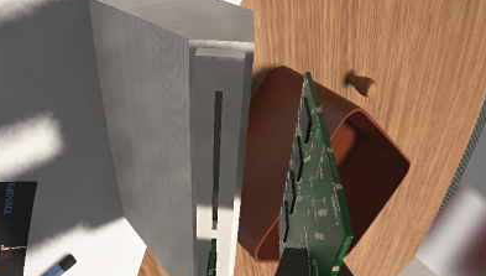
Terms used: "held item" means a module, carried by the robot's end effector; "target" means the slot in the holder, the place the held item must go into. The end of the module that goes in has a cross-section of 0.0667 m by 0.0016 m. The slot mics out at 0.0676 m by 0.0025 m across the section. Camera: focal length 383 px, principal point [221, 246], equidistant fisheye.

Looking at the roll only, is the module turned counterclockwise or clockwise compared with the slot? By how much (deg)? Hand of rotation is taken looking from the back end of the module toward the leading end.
0 deg
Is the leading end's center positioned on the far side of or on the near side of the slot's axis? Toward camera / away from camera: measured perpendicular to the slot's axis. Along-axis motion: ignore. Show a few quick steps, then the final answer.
Leading end at [292, 155], slot at [216, 170]
Gap along the axis ≈ 2.5 mm
Pushed straight in, it lands at [292, 151]
Its miss has a component of 19.3 px to the near side
Scale that way ≈ 2.13 px/mm
Offset = 19.3 / 2.13 = 9.1 mm
Final answer: near side
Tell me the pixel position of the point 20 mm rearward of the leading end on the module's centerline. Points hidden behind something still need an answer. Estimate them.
[297, 192]
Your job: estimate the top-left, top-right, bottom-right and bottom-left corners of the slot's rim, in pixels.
[215, 92], [222, 92], [217, 229], [211, 228]
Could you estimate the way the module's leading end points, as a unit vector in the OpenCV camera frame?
[0.07, -0.76, 0.64]
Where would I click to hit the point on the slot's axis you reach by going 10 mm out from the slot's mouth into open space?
[214, 187]
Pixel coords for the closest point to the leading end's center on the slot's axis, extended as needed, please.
[215, 174]
